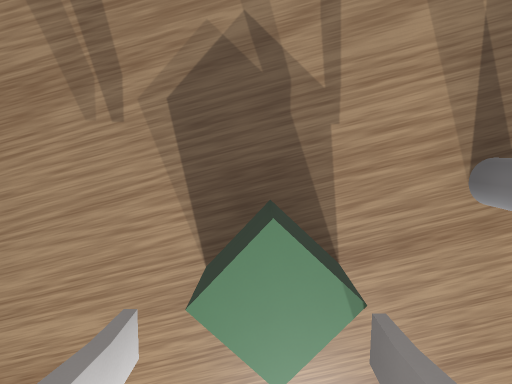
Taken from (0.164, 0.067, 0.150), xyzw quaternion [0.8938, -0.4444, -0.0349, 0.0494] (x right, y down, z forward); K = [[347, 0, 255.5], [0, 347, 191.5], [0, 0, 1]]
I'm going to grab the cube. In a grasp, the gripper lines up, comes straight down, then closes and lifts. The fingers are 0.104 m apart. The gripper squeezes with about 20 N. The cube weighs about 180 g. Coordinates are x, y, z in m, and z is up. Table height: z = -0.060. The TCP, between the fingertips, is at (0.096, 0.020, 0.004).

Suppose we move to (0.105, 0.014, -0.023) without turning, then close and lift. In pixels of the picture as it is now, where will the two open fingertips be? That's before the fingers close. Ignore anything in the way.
(175, 299) and (374, 303)

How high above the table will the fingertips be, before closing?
0.037 m

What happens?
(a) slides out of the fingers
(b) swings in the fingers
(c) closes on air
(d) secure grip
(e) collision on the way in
d
